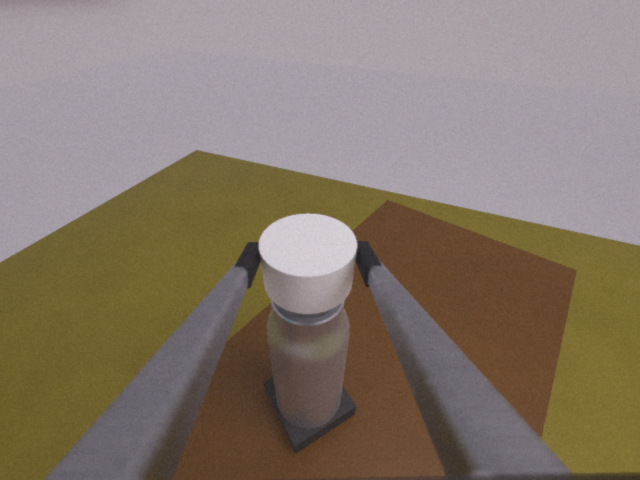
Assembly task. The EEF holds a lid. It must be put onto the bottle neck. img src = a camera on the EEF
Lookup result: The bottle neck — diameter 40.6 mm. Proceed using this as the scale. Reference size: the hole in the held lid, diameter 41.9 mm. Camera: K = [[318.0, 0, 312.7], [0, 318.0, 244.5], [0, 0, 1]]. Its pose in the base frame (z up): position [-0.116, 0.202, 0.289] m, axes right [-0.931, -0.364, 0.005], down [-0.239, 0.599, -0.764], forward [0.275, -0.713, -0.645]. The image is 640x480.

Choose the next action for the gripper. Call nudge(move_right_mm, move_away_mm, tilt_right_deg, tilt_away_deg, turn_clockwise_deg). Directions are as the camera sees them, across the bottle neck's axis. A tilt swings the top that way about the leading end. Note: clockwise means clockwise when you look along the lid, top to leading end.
nudge(-0.3, -0.4, 0, 0, 0)
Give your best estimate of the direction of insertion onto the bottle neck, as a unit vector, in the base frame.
[0.00, 0.00, -1.00]
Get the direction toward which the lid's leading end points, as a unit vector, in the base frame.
[0.00, 0.00, -1.00]
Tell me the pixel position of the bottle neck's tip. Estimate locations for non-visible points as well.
[307, 293]
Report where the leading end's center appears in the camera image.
[308, 278]
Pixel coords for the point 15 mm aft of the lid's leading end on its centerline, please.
[308, 257]
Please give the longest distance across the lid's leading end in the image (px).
88
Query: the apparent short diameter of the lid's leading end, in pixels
64
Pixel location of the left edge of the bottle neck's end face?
[272, 294]
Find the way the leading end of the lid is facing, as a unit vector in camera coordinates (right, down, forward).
[-0.01, 0.76, 0.64]
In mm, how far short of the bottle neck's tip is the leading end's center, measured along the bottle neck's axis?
11.3 mm
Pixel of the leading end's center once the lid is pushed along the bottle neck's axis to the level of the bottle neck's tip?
[308, 293]
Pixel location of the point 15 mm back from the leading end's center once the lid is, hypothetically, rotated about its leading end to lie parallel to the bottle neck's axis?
[308, 257]
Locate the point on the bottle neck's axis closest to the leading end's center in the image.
[307, 279]
